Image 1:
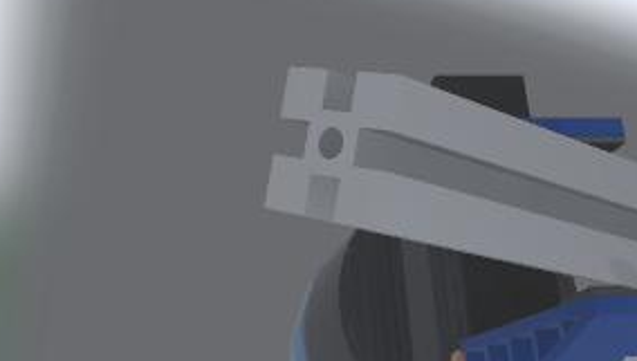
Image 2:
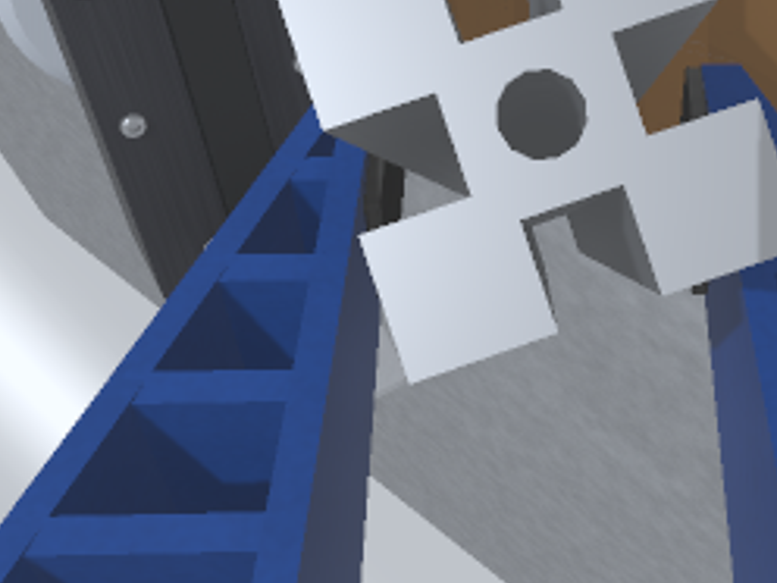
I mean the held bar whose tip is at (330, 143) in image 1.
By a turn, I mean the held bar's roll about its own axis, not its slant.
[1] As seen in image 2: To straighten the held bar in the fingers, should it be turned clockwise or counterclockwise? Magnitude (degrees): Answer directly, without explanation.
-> 18° clockwise
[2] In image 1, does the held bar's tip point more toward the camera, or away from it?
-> toward
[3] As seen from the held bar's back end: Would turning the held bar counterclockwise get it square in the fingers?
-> no
